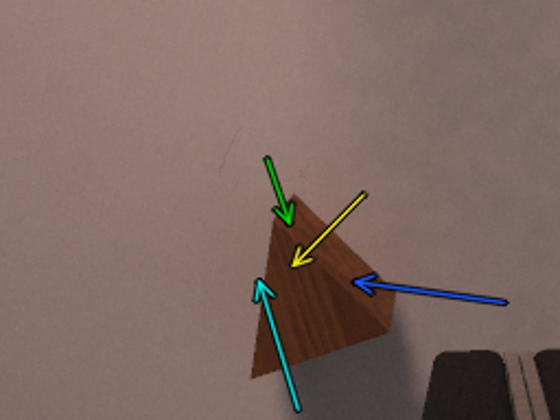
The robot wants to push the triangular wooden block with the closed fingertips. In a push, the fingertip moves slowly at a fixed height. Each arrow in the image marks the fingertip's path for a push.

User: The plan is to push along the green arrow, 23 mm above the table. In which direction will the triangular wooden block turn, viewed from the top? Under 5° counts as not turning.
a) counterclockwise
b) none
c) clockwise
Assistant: b
